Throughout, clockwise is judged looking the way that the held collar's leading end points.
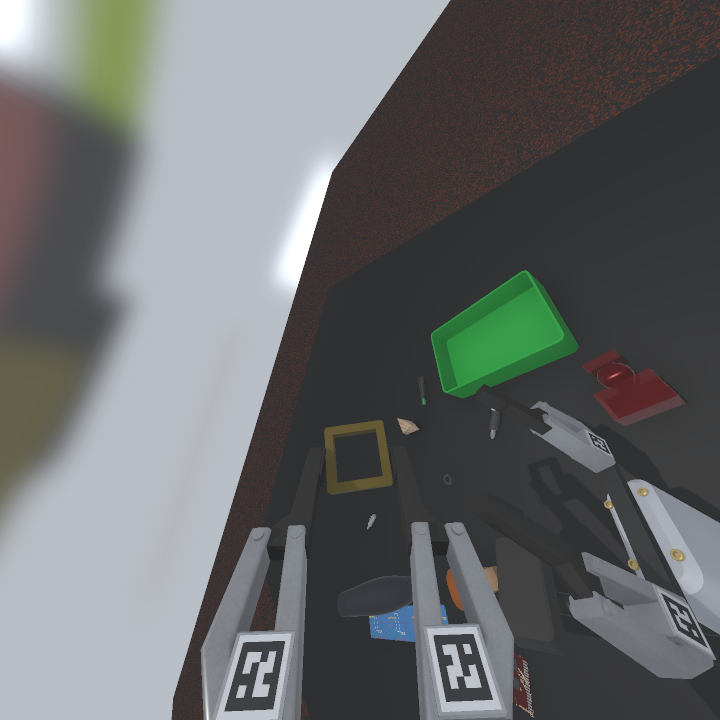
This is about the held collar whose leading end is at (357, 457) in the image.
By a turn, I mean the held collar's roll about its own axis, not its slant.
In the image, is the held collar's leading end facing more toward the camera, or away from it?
Away
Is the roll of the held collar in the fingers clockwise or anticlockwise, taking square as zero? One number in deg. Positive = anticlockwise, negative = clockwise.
+6
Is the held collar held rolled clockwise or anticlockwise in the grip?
Anticlockwise
